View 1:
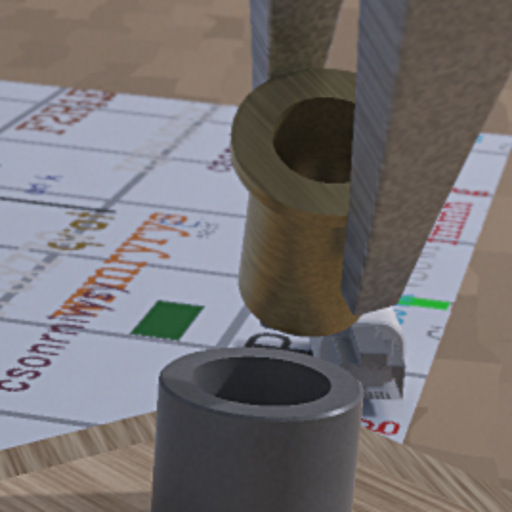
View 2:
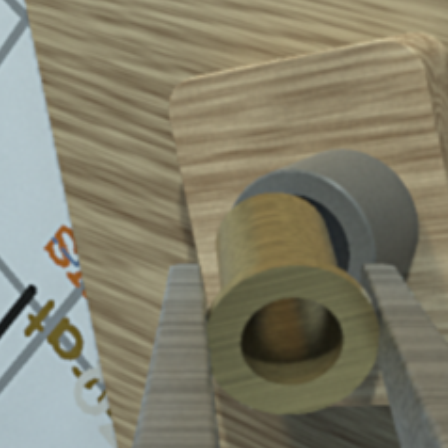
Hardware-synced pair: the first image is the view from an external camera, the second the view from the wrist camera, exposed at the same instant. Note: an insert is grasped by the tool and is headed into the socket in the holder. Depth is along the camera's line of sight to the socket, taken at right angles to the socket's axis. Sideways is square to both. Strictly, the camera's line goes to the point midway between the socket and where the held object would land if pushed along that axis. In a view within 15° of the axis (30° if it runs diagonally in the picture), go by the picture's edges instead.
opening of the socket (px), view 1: (261, 380)
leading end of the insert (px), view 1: (305, 283)
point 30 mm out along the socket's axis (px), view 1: (279, 139)
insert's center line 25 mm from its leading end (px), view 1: (329, 141)
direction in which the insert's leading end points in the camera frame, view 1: [-0.05, 0.59, 0.81]
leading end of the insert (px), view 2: (271, 242)
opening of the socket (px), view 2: (297, 249)
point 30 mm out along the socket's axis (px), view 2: (204, 300)
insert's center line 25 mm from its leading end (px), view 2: (291, 340)
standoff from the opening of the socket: 12 mm
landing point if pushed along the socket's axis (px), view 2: (307, 224)
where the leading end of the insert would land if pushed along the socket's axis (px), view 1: (296, 381)
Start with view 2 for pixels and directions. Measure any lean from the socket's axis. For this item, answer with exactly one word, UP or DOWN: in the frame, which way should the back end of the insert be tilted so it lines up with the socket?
UP
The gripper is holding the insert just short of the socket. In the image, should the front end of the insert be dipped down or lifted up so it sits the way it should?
down
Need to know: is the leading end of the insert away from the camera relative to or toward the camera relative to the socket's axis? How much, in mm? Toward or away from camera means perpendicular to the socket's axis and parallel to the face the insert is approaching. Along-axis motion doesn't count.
toward, 4 mm
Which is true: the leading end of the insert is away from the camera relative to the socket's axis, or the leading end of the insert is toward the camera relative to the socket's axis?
toward
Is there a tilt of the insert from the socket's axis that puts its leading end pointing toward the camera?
no
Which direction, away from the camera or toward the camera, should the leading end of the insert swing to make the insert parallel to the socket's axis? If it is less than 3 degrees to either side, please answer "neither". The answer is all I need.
toward
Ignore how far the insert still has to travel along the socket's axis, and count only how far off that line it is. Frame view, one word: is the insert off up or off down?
up
